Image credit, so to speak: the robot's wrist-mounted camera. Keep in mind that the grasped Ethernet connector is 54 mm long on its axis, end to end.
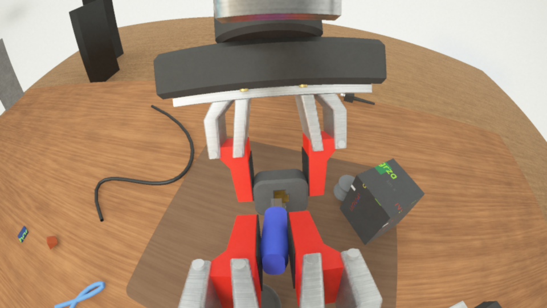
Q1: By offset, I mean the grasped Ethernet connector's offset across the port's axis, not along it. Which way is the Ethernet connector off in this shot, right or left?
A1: It's off to the left.
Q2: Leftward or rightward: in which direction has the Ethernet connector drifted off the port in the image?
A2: Leftward
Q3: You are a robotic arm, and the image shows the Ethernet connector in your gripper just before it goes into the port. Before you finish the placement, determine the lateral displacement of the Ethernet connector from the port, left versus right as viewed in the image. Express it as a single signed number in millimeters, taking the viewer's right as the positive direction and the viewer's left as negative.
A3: -2.5 mm
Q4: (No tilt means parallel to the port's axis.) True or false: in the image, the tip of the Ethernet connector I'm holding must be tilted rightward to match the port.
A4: False
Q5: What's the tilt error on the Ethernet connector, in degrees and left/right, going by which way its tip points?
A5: 4° right
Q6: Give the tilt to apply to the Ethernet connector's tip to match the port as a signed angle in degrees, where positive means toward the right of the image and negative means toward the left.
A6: -4°
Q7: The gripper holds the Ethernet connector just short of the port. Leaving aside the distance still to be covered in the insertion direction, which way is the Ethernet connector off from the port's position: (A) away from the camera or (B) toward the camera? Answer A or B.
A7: A
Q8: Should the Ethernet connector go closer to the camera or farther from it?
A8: Closer
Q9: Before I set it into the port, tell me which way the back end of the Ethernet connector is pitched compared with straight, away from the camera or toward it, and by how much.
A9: Toward the camera by 6°
